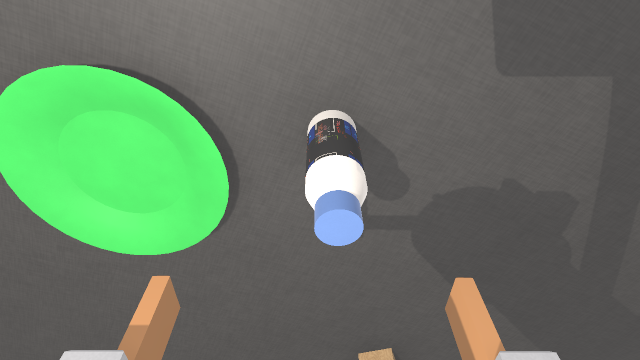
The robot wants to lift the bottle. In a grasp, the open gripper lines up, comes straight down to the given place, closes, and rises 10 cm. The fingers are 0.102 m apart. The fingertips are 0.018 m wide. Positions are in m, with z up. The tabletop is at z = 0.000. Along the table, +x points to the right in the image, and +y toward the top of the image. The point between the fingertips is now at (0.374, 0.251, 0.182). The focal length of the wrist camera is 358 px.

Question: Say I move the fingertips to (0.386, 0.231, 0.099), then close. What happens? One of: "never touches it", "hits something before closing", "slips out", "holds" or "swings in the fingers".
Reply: holds

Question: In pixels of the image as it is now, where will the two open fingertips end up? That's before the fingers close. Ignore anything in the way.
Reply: (249, 196) and (420, 198)

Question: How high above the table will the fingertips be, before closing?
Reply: 0.099 m

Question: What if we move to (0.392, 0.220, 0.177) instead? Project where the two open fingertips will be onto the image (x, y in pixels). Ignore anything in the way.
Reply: (238, 325) and (473, 326)

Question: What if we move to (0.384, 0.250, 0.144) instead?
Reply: (224, 222) and (444, 224)

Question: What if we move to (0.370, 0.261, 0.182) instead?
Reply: (159, 270) and (444, 271)

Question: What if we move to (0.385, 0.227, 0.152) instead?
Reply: (230, 269) and (442, 271)
